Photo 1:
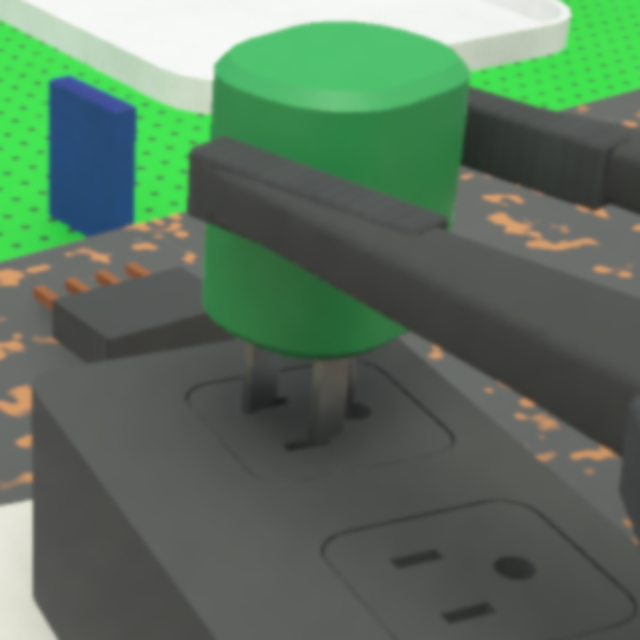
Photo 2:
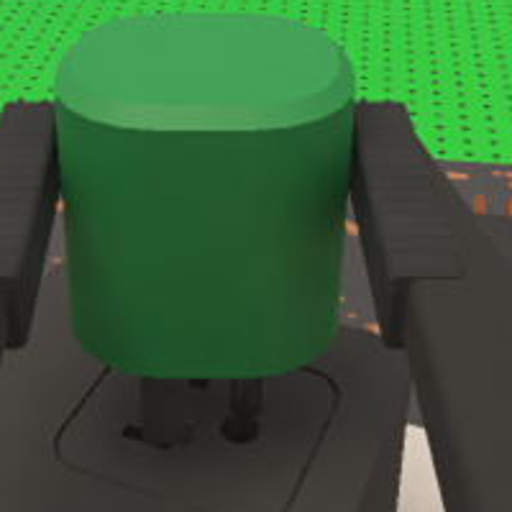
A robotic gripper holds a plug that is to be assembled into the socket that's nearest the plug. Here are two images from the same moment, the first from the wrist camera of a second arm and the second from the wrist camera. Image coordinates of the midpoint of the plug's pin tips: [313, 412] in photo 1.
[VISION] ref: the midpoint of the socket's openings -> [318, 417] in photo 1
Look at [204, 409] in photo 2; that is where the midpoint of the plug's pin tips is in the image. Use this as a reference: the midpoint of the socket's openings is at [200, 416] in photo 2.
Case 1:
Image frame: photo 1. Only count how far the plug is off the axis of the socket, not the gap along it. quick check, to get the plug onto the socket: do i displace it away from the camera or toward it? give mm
toward the camera, 1.3 mm
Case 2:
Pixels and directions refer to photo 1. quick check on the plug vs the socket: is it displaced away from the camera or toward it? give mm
away from the camera, 1.3 mm
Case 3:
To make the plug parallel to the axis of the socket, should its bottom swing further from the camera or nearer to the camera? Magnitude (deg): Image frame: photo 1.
0.0°
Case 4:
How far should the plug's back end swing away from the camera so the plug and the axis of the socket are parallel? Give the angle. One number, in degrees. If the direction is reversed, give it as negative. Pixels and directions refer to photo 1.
0.0
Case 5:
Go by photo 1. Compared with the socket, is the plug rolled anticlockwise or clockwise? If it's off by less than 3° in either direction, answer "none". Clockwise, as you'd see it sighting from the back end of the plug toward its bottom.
anticlockwise
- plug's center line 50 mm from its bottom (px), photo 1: [341, 87]
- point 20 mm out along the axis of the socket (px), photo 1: [328, 294]
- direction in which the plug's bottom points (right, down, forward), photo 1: [-0.06, 0.88, 0.48]
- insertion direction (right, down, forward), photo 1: [-0.06, 0.88, 0.48]
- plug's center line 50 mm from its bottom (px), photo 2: [204, 90]
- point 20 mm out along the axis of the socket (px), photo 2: [200, 301]
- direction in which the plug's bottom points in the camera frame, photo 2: [0.00, 0.89, 0.46]
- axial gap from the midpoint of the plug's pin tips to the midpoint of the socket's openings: 0.1 mm
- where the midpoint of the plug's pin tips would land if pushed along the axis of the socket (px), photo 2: [204, 410]
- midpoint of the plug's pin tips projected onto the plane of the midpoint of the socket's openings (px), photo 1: [313, 412]
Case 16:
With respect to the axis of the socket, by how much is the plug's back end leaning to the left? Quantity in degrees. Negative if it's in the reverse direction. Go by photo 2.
0.0
